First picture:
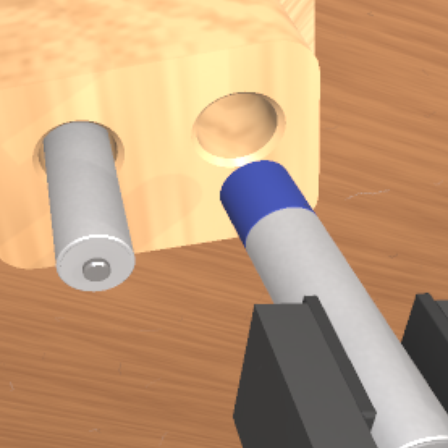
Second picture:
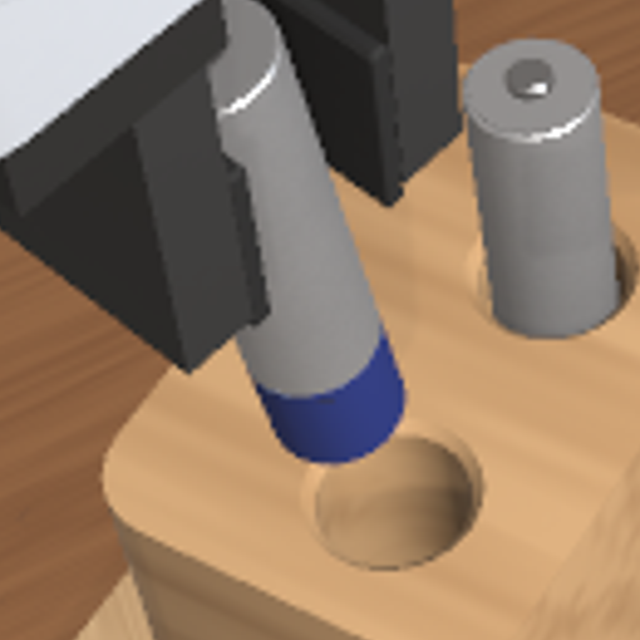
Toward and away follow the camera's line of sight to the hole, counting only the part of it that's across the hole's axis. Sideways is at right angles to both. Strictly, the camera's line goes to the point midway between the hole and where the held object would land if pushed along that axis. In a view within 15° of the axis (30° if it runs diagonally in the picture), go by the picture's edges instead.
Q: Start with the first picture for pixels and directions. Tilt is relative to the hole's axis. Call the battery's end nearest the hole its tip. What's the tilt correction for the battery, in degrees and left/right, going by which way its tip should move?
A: 5.5° right
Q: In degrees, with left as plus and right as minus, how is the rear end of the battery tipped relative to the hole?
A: -5.5°
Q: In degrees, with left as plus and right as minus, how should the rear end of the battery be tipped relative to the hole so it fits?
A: +5.5°
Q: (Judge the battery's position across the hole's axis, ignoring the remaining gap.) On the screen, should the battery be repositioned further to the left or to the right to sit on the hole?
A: It should be repositioned further to the right.
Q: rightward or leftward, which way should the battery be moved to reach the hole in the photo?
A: rightward
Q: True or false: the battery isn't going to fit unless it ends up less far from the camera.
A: True
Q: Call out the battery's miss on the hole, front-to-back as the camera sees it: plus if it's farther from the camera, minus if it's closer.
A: +3.6 mm
